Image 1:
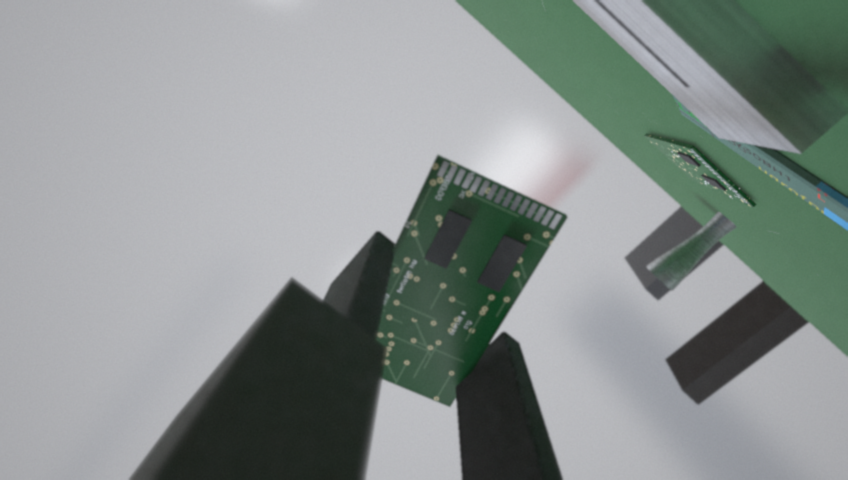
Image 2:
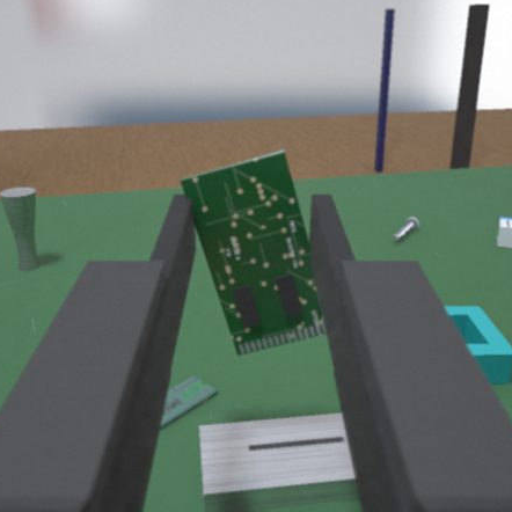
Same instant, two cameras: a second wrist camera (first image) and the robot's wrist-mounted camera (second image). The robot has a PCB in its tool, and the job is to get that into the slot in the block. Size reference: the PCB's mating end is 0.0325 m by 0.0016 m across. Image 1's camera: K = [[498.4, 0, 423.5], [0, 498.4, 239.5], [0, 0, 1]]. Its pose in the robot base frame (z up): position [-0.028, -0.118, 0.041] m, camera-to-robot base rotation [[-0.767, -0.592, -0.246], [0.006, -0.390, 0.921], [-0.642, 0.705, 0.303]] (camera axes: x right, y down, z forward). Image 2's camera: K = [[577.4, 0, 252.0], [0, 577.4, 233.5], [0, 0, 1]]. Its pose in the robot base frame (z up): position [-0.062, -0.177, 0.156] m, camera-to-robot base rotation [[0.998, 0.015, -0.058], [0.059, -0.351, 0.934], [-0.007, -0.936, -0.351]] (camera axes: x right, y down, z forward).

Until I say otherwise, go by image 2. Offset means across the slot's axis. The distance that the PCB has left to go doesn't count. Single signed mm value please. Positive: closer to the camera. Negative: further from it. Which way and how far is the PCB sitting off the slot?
-2.8
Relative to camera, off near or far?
Far
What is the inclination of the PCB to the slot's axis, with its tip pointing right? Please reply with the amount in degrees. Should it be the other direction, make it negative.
15.7
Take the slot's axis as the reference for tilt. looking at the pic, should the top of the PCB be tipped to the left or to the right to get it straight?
right
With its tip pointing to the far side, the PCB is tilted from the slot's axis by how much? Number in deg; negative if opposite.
-1.7
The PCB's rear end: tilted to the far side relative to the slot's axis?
yes
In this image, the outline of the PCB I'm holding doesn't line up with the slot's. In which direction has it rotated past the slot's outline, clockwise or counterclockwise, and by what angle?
Clockwise, 7.4°.
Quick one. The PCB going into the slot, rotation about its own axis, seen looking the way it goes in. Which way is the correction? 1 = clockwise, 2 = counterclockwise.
2
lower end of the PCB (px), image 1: (503, 185)
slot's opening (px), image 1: (625, 27)
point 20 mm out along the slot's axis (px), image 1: (550, 109)
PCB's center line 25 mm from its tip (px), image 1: (454, 275)
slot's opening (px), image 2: (296, 443)
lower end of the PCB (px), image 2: (285, 343)
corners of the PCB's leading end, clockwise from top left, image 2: (237, 353), (332, 330), (333, 332), (237, 356)
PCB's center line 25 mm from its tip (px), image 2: (264, 275)
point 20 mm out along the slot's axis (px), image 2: (298, 395)
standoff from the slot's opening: 3.83 cm
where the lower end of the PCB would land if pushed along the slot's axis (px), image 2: (283, 437)
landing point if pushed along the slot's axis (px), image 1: (635, 43)
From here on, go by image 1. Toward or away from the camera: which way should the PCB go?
Toward the camera
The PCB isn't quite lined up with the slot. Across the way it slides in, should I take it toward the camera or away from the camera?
toward
